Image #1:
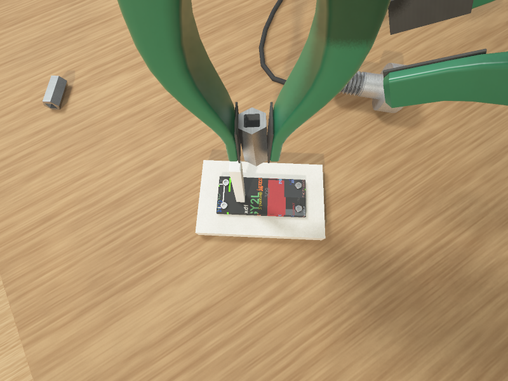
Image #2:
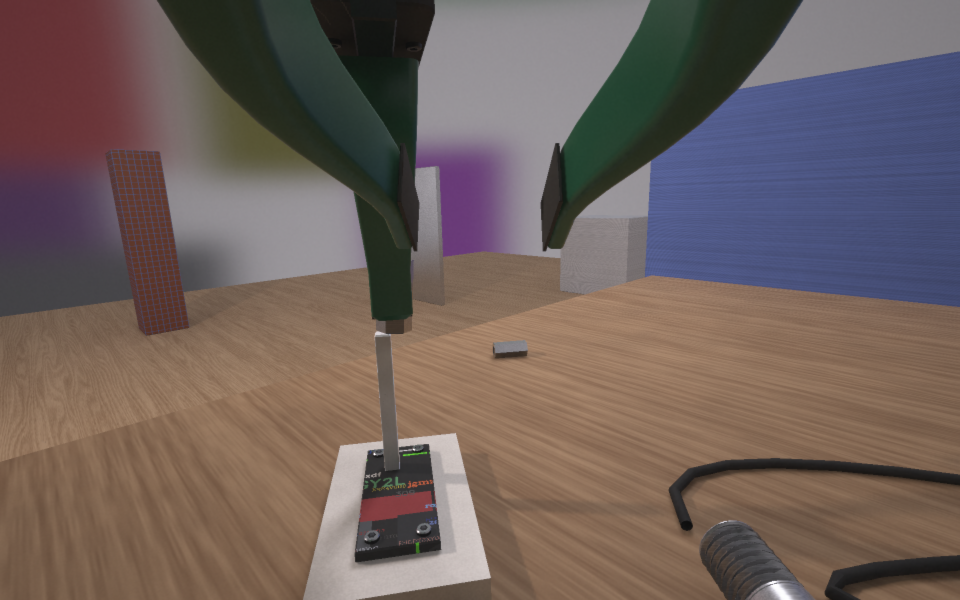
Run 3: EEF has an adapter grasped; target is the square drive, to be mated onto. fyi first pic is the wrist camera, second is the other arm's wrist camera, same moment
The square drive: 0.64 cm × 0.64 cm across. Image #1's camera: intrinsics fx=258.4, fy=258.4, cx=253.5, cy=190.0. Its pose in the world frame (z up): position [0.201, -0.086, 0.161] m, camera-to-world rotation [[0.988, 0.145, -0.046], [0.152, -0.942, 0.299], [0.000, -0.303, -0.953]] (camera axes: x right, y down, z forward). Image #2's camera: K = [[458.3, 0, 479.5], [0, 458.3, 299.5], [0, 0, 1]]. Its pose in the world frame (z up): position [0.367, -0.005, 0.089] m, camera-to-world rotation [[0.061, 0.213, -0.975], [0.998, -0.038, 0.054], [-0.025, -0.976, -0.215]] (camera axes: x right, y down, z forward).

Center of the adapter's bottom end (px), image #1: x=256, y=154
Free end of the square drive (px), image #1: x=235, y=165
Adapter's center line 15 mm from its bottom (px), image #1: x=254, y=138
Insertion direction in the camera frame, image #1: [0.00, 0.30, 0.95]
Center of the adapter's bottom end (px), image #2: x=394, y=330
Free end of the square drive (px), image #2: x=382, y=332
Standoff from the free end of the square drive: 0.004 m
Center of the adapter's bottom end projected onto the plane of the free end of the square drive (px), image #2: x=394, y=339
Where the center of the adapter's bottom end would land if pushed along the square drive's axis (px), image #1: x=256, y=157

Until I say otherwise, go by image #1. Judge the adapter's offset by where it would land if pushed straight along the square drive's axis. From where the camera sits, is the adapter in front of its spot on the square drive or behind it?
behind

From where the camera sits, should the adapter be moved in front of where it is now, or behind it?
in front

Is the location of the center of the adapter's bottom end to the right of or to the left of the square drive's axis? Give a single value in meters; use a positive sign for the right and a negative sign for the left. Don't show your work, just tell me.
0.011

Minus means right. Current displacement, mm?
-11 mm

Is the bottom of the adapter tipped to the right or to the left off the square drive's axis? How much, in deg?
4 deg right

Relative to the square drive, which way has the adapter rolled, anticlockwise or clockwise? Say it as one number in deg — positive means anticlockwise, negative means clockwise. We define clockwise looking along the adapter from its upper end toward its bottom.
2

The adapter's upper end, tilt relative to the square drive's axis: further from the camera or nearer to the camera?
Further

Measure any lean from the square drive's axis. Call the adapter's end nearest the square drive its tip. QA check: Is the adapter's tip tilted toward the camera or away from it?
The tip is tilted 5° toward the camera.

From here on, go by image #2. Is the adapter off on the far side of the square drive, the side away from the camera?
No

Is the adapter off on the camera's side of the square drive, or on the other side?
the camera's side

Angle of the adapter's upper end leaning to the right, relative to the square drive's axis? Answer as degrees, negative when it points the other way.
5

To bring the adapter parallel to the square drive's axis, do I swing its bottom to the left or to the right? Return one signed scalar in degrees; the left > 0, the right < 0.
-5
